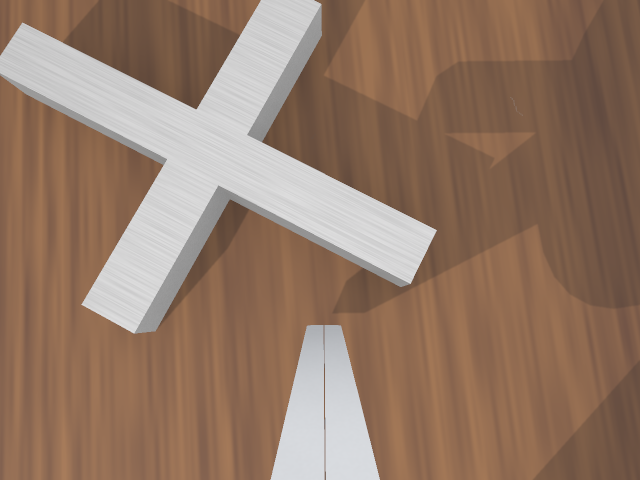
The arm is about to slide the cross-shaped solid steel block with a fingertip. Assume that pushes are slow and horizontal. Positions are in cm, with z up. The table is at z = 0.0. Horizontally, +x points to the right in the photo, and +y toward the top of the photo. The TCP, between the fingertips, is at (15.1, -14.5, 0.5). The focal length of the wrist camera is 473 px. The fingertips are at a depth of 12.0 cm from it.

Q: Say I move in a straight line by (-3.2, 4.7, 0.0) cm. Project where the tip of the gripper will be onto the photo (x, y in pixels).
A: (205, 153)

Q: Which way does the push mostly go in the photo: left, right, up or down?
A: up

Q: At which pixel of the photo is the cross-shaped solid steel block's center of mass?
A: (213, 156)

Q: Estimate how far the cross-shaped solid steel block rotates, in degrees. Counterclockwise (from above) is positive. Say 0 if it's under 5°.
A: 0
